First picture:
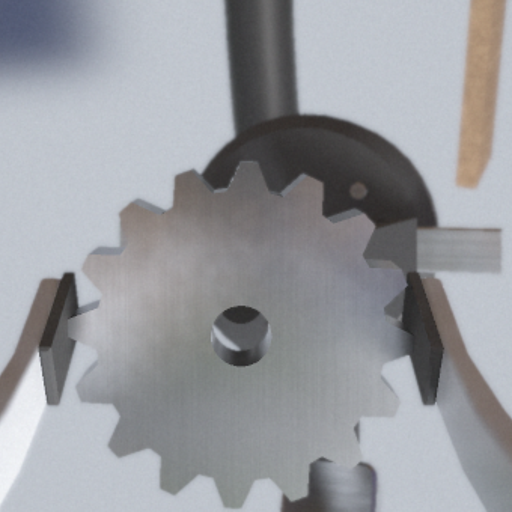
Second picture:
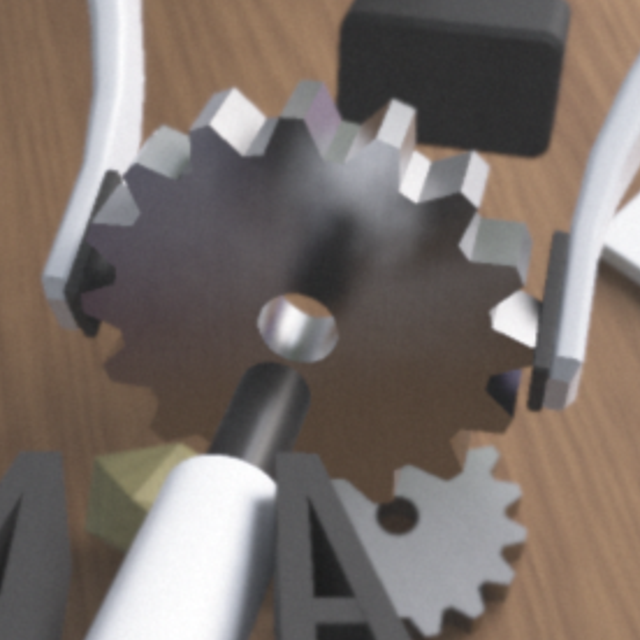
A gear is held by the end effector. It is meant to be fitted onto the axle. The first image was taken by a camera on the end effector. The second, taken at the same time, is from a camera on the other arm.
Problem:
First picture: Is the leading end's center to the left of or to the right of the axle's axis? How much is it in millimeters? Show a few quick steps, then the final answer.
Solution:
Leading end at (241, 322), axle at (241, 301)
Gap along the axis ≈ 9.9 mm
Pushed straight on, it lands at (241, 310)
Its miss has a component of 0.0 px to the left
Scale that way ≈ 5.92 px/mm
Offset = 0.0 / 5.92 = 0.0 mm
Final answer: 0.0 mm
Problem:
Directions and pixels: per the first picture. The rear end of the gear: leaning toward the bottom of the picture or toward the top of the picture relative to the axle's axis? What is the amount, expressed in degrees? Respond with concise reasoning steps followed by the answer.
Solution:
Leading end at (241, 322)
10 mm back along its center line: (241, 338)
If it were straight, that would be at (241, 336)
The difference has a component of 1.9 px toward the bottom of the picture
At about 7.0 px/mm, that's 1.9 / 7.0 = 0.3 mm
Its rear end leans asin(0.3 / 10) = 2° that way, so its leading end points toward the top of the picture
Final answer: down, 2 degrees
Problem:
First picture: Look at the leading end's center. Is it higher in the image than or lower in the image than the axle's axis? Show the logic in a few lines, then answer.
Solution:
Leading end at (241, 322), axle at (241, 301)
Gap along the axis ≈ 9.9 mm
Pushed straight on, it lands at (241, 310)
Its miss has a component of 9.1 px toward the bottom of the picture
Scale that way ≈ 5.94 px/mm
Offset = 9.1 / 5.94 = 1.5 mm
Final answer: lower
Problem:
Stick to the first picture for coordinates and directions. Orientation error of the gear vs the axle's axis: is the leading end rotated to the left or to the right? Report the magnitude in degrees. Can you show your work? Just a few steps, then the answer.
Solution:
Leading end at (241, 322)
10 mm back along its center line: (241, 338)
If it were straight, that would be at (241, 336)
The difference has a component of 0.2 px to the right
At about 6.98 px/mm, that's 0.2 / 6.98 = 0.0 mm
Its rear end leans asin(0.0 / 10) = 0° that way
Final answer: 0 degrees
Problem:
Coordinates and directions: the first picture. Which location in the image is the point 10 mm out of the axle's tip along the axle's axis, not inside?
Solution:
(241, 312)
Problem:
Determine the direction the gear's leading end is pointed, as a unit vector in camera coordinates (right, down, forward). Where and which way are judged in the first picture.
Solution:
[0.00, -0.01, 1.00]
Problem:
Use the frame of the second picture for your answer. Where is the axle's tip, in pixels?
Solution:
(275, 392)
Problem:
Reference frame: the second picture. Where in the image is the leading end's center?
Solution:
(297, 328)
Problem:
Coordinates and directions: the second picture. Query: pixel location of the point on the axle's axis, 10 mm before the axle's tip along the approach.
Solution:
(297, 339)
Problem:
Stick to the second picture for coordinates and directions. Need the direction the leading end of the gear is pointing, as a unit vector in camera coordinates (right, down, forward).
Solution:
[-0.26, 0.54, -0.80]
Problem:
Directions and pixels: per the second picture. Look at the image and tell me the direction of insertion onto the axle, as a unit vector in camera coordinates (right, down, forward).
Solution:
[-0.26, 0.52, -0.82]
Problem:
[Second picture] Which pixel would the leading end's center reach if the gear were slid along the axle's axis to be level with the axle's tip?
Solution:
(275, 380)
